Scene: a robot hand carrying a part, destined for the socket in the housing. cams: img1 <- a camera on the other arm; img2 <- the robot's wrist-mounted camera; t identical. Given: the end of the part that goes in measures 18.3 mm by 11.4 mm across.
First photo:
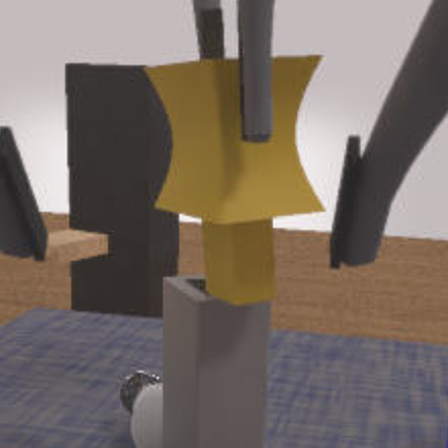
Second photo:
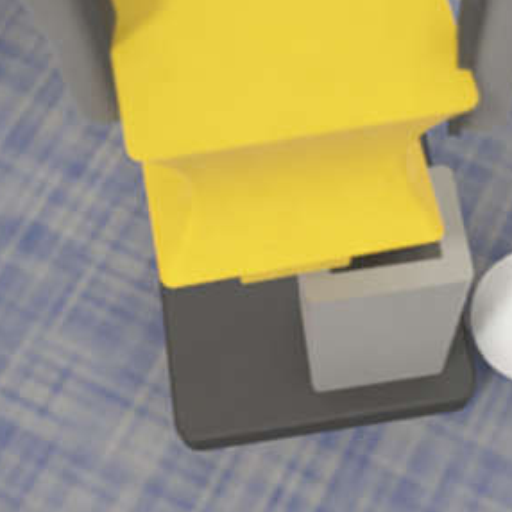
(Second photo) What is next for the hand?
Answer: Swing the part's tail end 5° towards the camera, pivoting on its tip. Roll it 3° clockwise, as seen from its tail end. Shift the part 15.6 mm right and 2.7 mm away from the camera. Then guide it straight in.

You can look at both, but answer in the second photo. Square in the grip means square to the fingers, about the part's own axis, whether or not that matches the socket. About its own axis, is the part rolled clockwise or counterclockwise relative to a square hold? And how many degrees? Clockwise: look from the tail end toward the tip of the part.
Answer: Counterclockwise, 14°
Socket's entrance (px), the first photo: [215, 286]
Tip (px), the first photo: [240, 296]
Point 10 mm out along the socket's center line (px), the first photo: [216, 250]
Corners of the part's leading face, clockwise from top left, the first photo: [207, 293], [243, 287], [274, 299], [236, 306]
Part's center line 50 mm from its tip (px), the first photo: [229, 96]
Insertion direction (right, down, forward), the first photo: [-0.04, 0.95, 0.31]
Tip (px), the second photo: [289, 246]
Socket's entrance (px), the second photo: [380, 232]
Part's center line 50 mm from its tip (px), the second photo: [286, 74]
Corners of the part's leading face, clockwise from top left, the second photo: [233, 227], [333, 210], [346, 265], [244, 283]
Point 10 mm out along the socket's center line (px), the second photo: [382, 209]
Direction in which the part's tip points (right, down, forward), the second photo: [-0.05, 0.44, 0.90]
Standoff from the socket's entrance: 0.9 mm
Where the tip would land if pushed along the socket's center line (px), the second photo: [289, 248]
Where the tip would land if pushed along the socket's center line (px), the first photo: [240, 299]

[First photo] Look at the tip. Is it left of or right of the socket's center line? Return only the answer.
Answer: Right

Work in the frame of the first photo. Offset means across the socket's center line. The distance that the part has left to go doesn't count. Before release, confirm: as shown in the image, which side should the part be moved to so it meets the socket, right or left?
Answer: Left
